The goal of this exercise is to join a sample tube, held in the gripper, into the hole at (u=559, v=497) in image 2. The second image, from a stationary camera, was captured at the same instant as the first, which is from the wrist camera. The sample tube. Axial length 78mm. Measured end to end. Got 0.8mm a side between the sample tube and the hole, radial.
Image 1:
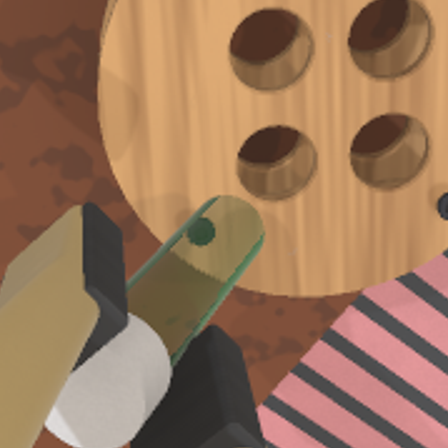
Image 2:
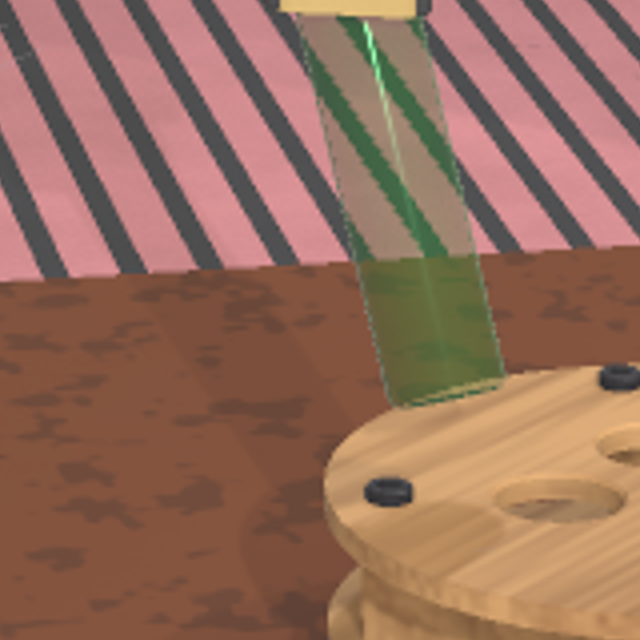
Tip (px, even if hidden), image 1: (229, 229)
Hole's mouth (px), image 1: (275, 164)
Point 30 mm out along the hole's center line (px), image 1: (295, 221)
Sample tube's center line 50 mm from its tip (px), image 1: (149, 323)
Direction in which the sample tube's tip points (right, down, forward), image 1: [0.32, -0.42, 0.85]
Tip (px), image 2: (449, 398)
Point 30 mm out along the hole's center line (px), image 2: (558, 274)
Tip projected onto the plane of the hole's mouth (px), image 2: (450, 495)
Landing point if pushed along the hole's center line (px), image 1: (224, 204)
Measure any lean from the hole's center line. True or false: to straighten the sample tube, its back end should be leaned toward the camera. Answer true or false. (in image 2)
true
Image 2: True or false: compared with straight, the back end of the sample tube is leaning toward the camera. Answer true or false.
false
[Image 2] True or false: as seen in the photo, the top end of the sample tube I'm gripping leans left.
True
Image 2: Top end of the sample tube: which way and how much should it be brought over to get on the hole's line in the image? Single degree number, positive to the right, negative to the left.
12.9°
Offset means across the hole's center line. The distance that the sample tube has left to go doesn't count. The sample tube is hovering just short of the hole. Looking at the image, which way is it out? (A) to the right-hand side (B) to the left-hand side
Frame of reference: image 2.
B
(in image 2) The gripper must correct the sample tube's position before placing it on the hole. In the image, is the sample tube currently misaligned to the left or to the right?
To the left
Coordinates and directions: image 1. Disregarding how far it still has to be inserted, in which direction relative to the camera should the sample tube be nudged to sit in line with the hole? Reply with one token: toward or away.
toward
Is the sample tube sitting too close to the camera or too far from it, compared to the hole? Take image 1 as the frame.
Too far
